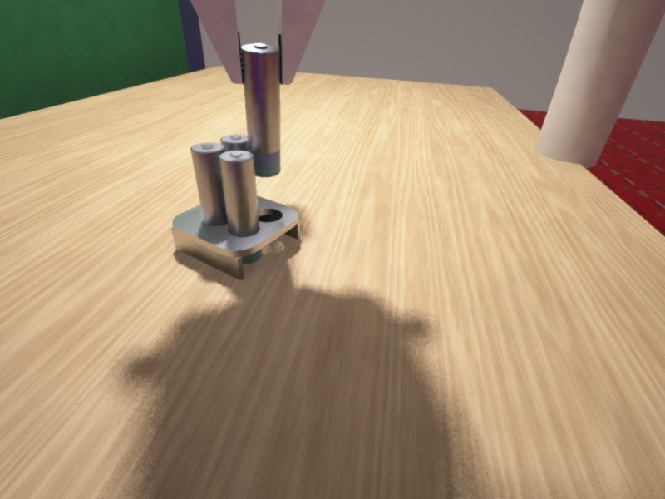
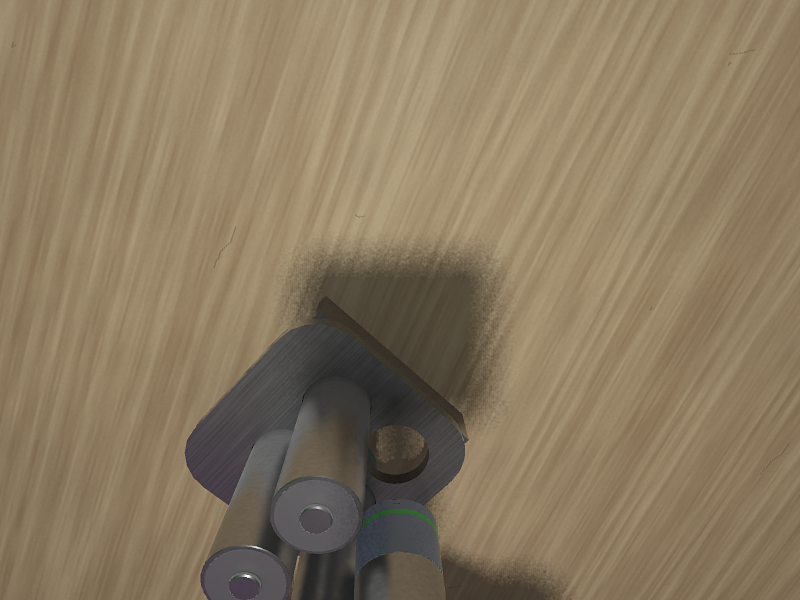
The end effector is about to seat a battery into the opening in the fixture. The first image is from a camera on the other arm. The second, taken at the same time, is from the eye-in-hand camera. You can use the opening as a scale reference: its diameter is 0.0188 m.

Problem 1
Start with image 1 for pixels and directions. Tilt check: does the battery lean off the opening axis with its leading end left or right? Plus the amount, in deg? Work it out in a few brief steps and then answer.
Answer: Leading end at (265, 170)
50 mm back along its center line: (261, 81)
If it were straight, that would be at (259, 78)
The difference has a component of 2.1 px right
At about 1.98 px/mm, that's 2.1 / 1.98 = 1.1 mm
Its tail end leans asin(1.1 / 50) = 1° that way, so its leading end points left
Answer: left, 1°
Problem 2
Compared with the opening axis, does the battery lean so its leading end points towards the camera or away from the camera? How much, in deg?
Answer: away, 7°
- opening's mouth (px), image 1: (268, 215)
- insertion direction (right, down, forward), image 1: [-0.05, 0.83, 0.56]
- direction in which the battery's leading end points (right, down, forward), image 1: [-0.09, 0.76, 0.64]
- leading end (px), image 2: (396, 528)
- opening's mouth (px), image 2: (395, 455)
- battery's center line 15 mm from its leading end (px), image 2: (399, 584)
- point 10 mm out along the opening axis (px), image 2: (395, 476)
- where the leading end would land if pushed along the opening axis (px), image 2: (395, 455)
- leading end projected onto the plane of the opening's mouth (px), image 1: (268, 215)
